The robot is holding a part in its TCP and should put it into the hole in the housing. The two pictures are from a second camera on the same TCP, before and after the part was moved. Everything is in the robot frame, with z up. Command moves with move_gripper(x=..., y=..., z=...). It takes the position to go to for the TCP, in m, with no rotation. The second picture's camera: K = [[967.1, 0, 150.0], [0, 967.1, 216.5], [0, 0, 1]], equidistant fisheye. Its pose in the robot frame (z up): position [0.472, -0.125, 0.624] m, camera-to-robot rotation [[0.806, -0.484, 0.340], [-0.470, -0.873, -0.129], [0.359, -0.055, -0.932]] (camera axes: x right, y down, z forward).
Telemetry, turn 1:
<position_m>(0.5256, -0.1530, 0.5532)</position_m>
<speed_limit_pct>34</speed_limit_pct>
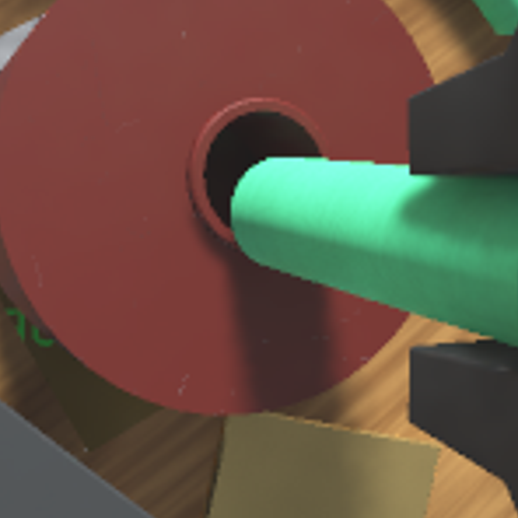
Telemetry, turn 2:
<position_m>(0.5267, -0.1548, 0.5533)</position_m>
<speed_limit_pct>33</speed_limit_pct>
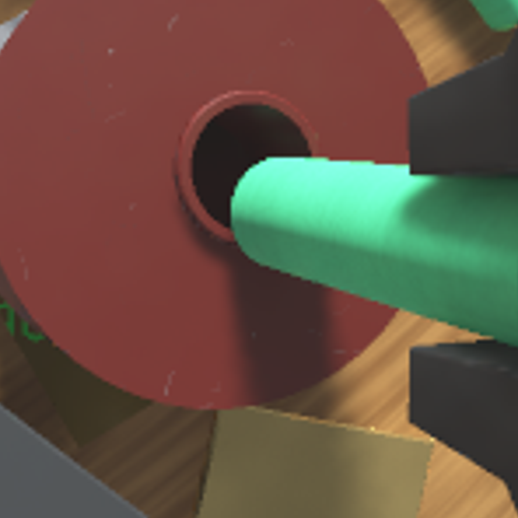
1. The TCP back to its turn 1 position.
move_gripper(x=0.5256, y=-0.1530, z=0.5532)
